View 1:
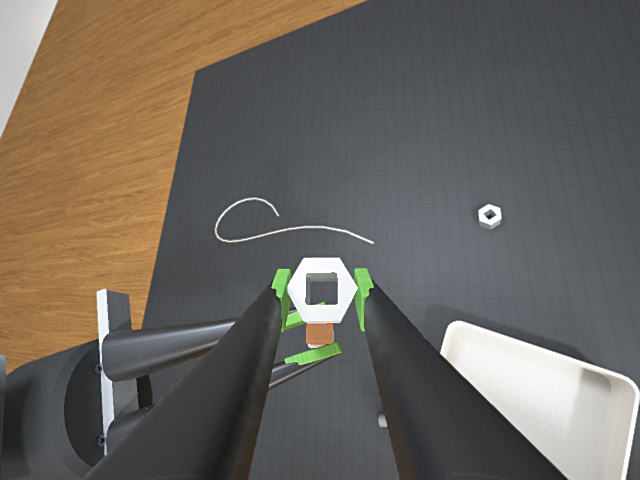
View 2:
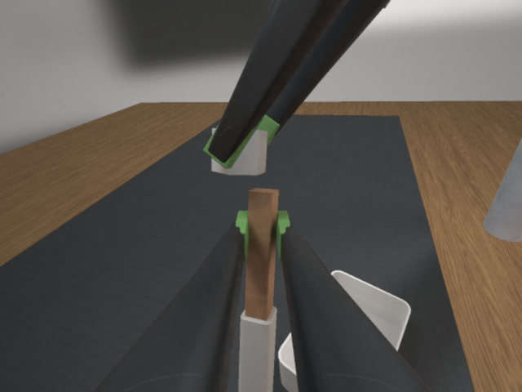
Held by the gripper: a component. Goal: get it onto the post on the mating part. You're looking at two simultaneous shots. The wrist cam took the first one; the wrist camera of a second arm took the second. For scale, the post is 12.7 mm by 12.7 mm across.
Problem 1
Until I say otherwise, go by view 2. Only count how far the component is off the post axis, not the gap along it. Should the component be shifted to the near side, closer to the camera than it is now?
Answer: Yes
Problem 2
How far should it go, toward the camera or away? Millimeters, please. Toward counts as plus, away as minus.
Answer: +6.9 mm
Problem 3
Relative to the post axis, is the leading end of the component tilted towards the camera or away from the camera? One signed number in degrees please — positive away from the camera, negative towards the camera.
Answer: 3
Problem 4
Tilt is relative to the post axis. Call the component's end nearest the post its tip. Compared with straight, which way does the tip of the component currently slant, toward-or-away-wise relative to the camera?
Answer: Away from the camera
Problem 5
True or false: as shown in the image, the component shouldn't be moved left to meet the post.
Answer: True
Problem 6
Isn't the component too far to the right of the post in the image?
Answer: No
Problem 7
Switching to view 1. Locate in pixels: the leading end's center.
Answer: (323, 295)
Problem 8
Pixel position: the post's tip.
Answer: (319, 329)
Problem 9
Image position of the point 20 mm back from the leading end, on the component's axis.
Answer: (321, 289)
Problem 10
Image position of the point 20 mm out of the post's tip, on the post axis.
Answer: (319, 327)
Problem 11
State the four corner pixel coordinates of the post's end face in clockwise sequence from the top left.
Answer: (306, 316), (332, 316), (333, 343), (306, 343)
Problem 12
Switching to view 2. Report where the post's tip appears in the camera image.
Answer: (264, 190)
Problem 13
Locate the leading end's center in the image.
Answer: (239, 172)
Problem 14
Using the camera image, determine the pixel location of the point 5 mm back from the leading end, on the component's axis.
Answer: (239, 162)
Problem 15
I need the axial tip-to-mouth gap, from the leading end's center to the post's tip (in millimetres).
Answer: 8.4 mm
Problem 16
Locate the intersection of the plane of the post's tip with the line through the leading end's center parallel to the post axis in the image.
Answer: (238, 187)
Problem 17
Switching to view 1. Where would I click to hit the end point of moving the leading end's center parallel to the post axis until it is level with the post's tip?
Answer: (323, 298)
